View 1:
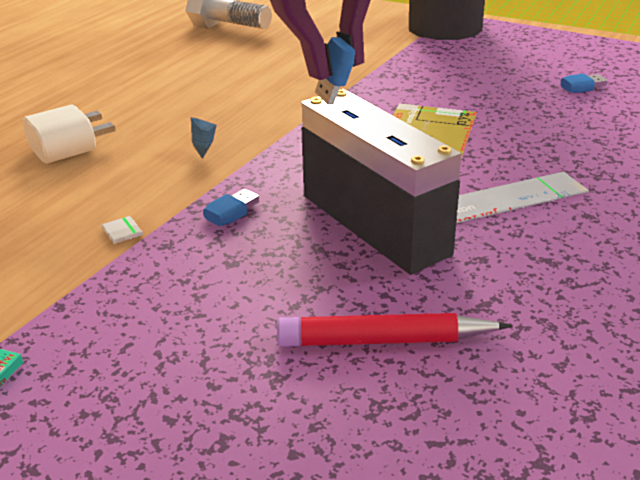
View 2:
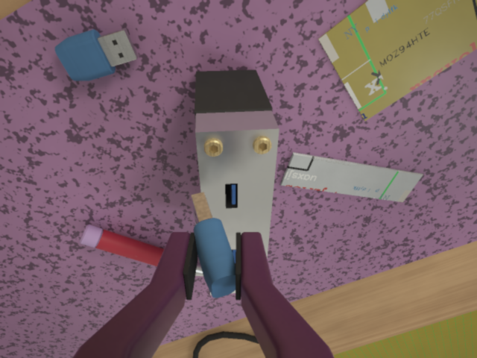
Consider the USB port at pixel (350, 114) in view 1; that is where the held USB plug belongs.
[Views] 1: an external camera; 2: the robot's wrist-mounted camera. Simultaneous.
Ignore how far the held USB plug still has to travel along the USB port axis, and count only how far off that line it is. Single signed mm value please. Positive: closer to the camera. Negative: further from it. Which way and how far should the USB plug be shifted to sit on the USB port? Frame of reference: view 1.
-2.1

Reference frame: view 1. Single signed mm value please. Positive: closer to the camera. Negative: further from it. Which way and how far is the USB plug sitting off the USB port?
2.1

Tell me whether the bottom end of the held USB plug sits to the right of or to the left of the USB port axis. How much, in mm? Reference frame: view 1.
13.2 mm left

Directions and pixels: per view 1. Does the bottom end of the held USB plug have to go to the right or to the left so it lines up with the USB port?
right

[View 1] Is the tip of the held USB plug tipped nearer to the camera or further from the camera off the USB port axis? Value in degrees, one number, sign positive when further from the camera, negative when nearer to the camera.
3

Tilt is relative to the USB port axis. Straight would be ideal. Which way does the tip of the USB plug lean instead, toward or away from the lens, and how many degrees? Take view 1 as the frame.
Away from the lens, 3°

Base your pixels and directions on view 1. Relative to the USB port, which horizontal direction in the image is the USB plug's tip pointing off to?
Left

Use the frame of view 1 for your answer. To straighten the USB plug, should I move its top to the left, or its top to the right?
Top to the left
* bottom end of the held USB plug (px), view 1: (324, 98)
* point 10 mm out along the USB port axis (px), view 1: (350, 96)
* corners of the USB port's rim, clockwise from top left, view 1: (339, 111), (347, 109), (361, 117), (353, 119)
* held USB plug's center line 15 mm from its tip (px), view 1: (333, 72)
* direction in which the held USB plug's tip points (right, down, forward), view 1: [-0.31, 0.76, 0.58]
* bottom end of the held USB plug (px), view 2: (198, 203)
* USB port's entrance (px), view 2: (231, 196)
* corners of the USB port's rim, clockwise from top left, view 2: (224, 183), (237, 183), (237, 207), (225, 208)
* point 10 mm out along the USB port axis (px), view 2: (233, 214)
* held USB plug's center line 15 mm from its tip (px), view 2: (210, 241)
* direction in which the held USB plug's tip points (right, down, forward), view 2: [-0.32, -0.74, 0.59]
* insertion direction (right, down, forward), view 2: [-0.10, -0.61, 0.79]
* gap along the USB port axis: 9.7 mm
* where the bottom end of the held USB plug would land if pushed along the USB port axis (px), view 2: (198, 185)
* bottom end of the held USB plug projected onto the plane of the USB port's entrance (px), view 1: (324, 116)

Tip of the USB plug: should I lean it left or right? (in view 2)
Right.

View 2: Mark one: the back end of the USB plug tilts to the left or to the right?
right
